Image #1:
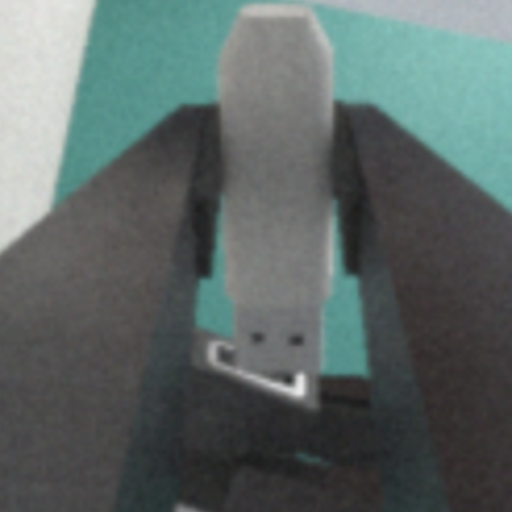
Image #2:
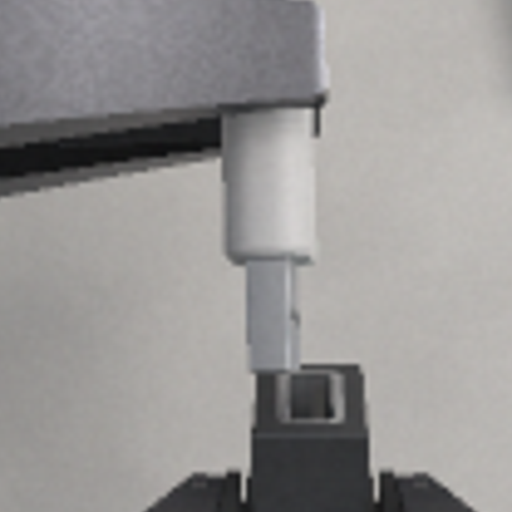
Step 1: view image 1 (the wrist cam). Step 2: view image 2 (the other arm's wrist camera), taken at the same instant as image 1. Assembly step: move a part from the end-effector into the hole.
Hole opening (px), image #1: [256, 367]
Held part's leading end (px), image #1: [279, 365]
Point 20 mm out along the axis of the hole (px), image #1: [310, 253]
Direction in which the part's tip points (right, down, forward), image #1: [0.01, 0.97, 0.26]
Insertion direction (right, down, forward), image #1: [-0.38, 0.90, 0.22]
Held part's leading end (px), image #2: [275, 372]
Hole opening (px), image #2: [310, 397]
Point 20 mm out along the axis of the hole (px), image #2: [310, 221]
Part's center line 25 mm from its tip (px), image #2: [268, 142]
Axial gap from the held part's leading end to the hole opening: 4 mm
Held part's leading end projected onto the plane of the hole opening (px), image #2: [276, 404]
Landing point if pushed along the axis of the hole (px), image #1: [269, 385]
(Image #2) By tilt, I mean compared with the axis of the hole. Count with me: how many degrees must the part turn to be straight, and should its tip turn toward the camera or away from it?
23 degrees, away from the camera.
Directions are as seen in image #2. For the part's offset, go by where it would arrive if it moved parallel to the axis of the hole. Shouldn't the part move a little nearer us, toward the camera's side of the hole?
No
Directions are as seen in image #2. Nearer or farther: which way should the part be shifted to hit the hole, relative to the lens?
Farther
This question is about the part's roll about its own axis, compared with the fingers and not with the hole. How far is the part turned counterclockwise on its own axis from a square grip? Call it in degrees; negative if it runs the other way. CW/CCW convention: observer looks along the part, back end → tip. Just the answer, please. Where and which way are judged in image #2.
-6
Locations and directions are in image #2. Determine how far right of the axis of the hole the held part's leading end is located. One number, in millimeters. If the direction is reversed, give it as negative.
-4
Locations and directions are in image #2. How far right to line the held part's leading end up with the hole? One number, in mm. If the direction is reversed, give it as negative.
+4
